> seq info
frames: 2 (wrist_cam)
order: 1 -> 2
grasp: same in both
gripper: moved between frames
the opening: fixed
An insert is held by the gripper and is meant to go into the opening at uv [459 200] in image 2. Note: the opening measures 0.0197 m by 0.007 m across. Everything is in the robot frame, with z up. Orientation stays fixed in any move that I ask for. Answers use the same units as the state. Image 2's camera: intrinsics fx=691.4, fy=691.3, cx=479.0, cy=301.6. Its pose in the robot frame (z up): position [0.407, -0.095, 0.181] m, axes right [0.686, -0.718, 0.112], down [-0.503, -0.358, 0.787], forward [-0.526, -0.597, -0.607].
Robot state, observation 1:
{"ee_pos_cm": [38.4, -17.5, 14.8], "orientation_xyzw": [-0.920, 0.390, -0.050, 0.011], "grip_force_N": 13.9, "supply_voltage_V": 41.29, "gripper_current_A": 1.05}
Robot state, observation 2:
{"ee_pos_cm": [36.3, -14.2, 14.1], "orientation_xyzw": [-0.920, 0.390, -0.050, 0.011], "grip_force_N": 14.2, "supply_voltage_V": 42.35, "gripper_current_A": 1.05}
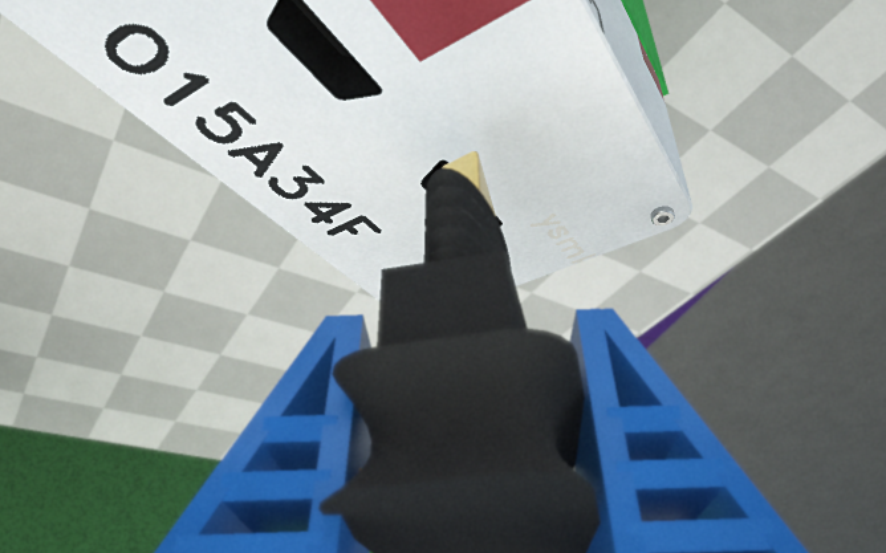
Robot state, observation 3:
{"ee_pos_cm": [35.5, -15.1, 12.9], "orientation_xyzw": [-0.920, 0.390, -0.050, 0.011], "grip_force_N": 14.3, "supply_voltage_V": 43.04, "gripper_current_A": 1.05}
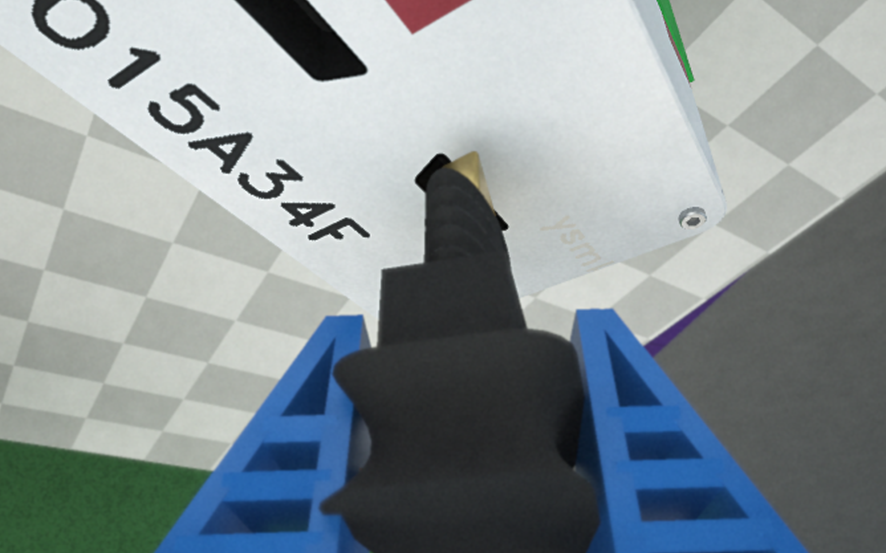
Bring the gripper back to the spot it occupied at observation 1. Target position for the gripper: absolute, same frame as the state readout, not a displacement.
[38.4, -17.5, 14.8]
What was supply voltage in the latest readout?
43.04 V
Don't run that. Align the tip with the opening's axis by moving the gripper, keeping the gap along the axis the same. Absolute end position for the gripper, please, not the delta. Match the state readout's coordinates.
[35.3, -15.1, 12.9]
